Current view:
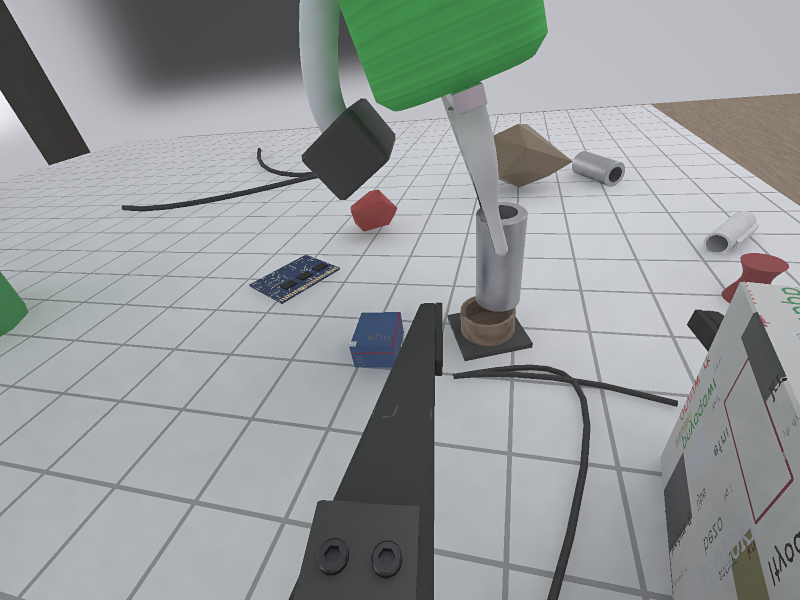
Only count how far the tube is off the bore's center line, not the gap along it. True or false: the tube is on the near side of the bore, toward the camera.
False
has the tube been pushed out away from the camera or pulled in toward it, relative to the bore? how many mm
pushed out away from the camera, 3.4 mm
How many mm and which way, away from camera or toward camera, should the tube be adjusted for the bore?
3.4 mm toward the camera.
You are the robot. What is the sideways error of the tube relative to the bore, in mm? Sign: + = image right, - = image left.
+5.2 mm
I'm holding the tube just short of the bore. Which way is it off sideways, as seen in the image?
Right.
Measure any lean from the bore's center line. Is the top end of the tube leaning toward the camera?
Yes
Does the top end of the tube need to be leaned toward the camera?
No
